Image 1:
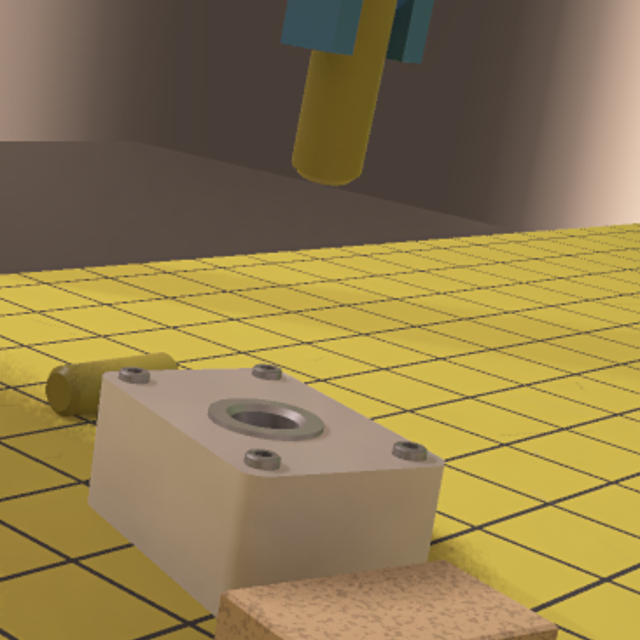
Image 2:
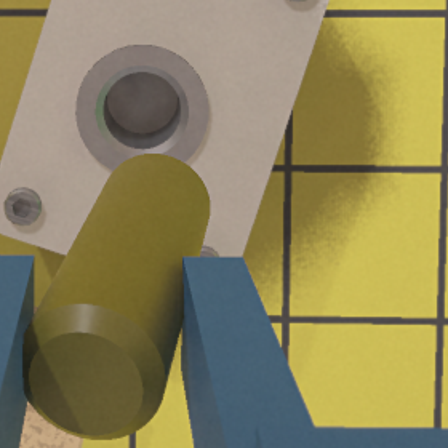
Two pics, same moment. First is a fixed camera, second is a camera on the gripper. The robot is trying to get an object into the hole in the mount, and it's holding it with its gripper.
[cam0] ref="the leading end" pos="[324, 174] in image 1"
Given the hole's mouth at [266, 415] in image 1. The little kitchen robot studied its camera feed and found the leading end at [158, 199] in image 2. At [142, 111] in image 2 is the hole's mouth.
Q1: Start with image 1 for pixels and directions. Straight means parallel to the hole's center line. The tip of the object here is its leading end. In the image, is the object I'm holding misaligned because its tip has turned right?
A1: No
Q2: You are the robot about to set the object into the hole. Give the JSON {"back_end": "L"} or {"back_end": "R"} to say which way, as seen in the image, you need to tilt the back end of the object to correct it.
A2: {"back_end": "L"}
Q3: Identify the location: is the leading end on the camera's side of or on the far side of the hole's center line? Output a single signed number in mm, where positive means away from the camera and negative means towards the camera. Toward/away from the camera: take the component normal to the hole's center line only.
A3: 0
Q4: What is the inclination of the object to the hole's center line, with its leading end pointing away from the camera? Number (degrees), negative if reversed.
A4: 14.1
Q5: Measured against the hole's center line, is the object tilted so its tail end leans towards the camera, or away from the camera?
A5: Towards
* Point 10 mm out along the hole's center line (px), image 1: [274, 362]
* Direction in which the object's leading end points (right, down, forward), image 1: [-0.11, 0.87, 0.48]
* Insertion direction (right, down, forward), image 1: [-0.11, 0.96, 0.25]
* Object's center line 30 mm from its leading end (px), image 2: [99, 348]
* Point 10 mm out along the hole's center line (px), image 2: [141, 121]
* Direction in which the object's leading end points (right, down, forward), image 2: [0.20, -0.25, 0.95]
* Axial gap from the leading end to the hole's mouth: 44 mm
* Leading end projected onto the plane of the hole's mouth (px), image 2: [154, 133]
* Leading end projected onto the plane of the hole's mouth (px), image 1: [287, 420]
